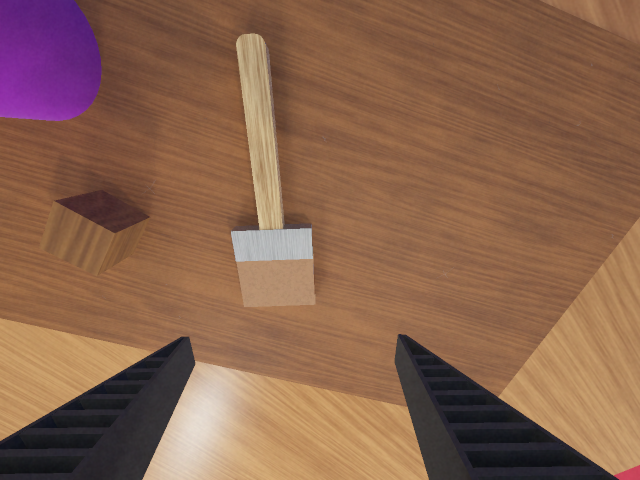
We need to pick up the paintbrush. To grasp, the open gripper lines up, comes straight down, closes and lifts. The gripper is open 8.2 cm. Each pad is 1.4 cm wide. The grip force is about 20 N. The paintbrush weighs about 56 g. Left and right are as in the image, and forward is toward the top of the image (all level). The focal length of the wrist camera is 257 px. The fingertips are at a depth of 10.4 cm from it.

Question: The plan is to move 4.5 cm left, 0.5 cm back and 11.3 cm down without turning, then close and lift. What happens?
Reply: A finger hits the paintbrush on the way in.

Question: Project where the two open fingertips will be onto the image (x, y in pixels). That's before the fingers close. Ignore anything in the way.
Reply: [201, 250] and [301, 249]

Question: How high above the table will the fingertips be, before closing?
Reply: 0.8 cm

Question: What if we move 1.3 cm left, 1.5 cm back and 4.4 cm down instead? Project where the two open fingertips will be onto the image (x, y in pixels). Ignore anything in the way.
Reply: [208, 312] and [349, 311]

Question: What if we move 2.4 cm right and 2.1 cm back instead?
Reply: [258, 388] and [446, 386]

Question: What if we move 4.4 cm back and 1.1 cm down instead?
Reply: [217, 401] and [380, 399]

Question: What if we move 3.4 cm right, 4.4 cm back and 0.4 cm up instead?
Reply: [281, 432] and [463, 430]

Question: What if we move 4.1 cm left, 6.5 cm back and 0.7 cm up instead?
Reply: [123, 471] and [299, 469]

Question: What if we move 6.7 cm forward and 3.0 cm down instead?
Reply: [196, 171] and [392, 170]

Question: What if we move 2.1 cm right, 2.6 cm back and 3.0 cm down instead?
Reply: [264, 344] and [413, 343]
